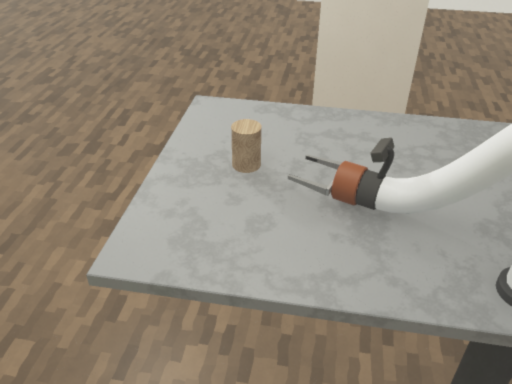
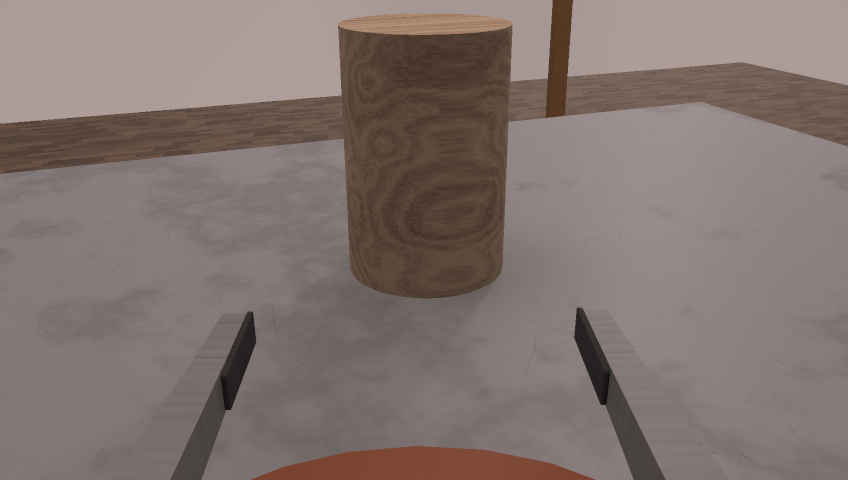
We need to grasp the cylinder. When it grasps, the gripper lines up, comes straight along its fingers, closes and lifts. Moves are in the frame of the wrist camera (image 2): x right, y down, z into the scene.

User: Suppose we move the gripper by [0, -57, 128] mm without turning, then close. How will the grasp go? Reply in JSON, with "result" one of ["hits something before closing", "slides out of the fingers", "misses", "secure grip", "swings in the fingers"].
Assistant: {"result": "secure grip"}
